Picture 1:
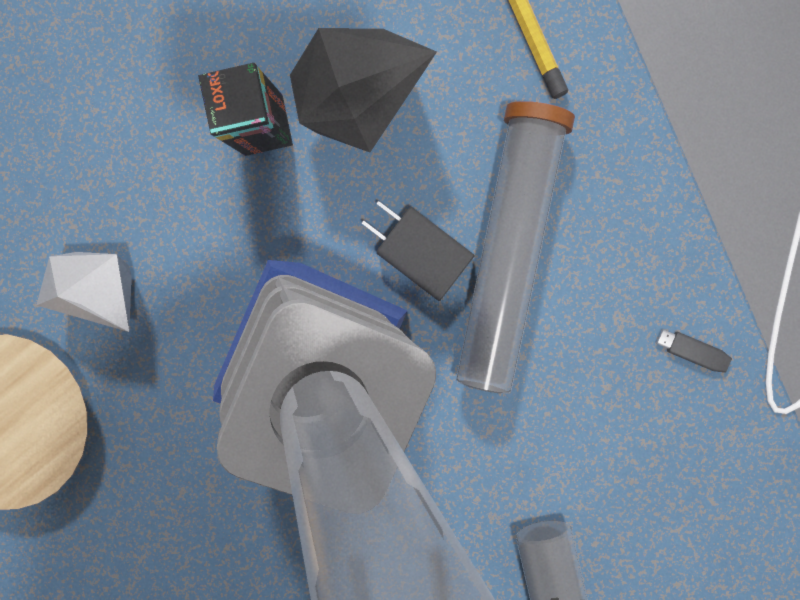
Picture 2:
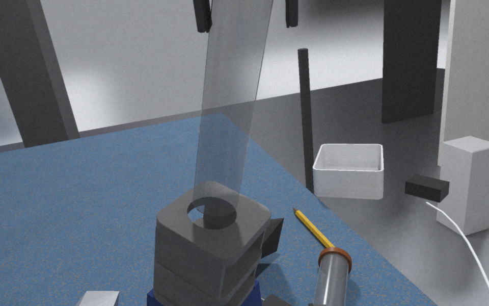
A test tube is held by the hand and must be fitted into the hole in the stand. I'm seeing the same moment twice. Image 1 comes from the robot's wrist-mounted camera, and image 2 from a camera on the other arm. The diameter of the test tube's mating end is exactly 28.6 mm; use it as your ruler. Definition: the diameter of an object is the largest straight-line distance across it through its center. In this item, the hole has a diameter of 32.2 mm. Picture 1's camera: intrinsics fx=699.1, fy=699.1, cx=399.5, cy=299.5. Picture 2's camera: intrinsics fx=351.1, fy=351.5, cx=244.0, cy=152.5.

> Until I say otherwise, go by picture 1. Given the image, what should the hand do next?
It's lined up and straight, so slide it straight in.
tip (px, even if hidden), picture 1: (326, 414)
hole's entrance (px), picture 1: (320, 410)
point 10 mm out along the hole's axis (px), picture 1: (324, 420)
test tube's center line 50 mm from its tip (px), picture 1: (351, 480)
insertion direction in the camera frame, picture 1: [-0.23, -0.16, 0.96]
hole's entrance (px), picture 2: (212, 212)
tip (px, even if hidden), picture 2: (215, 203)
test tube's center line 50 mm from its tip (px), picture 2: (224, 133)
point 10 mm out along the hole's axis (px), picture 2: (213, 199)
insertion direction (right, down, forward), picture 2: [-0.15, 0.86, 0.49]
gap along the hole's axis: 7 mm
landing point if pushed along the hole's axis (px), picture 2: (213, 211)
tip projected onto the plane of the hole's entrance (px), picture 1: (323, 407)
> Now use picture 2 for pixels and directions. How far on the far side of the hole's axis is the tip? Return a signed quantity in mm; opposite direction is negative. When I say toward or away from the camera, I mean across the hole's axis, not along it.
+1
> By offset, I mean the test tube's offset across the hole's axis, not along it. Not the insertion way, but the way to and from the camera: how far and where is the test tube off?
1 mm too far from the camera
